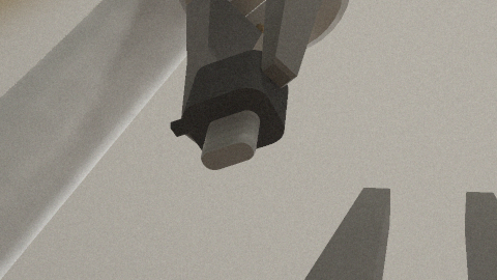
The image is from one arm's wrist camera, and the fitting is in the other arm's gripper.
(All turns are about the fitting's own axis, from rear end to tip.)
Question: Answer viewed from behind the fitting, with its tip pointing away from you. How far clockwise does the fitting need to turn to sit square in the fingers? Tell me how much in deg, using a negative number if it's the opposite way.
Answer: 19
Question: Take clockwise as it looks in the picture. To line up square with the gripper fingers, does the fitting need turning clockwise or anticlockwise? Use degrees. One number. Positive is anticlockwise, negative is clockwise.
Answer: 19
